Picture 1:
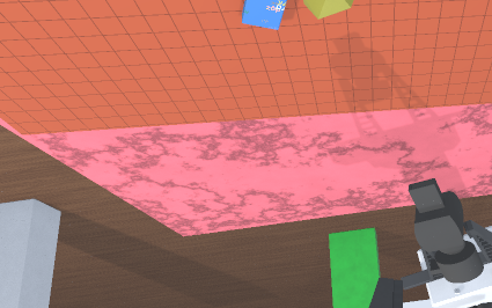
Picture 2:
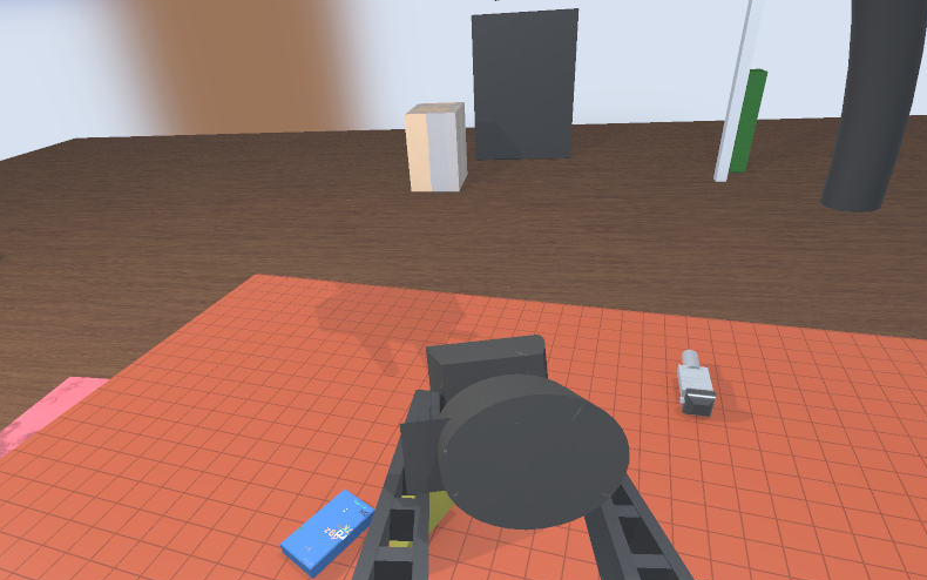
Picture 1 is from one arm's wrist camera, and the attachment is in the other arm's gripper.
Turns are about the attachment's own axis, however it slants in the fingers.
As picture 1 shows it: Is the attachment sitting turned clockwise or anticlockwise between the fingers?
Clockwise
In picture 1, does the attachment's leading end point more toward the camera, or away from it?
Toward
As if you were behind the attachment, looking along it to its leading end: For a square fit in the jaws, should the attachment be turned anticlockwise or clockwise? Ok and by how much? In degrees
9.2° clockwise
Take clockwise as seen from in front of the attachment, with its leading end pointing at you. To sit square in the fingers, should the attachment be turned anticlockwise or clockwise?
Anticlockwise
